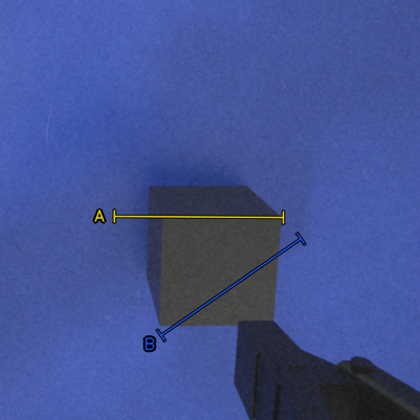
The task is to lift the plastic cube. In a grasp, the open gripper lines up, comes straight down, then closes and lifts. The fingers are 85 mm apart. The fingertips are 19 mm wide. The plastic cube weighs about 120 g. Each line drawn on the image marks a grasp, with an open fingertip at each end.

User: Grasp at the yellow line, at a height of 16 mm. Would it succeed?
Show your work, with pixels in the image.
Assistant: Open fingertips: (114, 216) and (283, 217)
Way in: clear.
The fingers overlap it by 36 mm from their tips.
Width at the pads: 51 mm
Once gripped, the pads press on it head-on.
Weight: about 120 g
Center of mass: (206, 250), 14 mm horizontally from the middle of where it's gripped
The pads can hold that.
Answer: Yes
